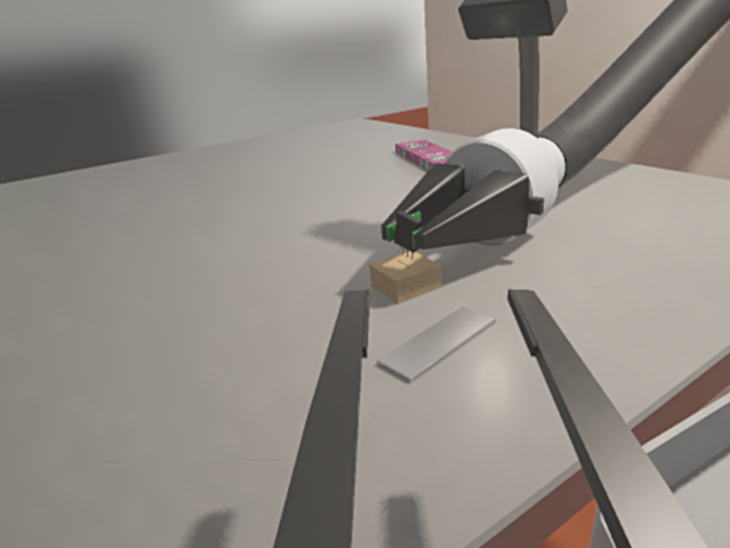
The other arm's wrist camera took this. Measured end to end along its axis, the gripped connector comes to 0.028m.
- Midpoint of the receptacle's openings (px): (403, 263)
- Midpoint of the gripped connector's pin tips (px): (404, 255)
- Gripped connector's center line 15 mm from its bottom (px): (407, 234)
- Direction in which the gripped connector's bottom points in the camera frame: [-0.08, 0.75, 0.66]
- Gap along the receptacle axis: 7 mm
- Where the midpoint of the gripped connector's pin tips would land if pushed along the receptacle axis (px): (405, 266)
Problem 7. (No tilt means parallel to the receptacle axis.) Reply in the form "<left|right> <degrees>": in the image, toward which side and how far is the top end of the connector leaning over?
right 8
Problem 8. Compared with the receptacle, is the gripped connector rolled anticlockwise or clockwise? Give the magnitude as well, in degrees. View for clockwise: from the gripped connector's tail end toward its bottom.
Hard to tell from this view: probably between 9 deg anticlockwise and 41 deg anticlockwise. A closer look or another angle would help.
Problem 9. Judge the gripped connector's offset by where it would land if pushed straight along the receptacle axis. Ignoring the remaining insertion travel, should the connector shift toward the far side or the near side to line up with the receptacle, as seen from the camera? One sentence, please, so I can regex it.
It should shift toward the far side.
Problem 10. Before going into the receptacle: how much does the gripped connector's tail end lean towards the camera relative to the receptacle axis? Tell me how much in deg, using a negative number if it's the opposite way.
13
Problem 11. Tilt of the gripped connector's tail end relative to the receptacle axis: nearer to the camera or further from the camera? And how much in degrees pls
13 deg nearer
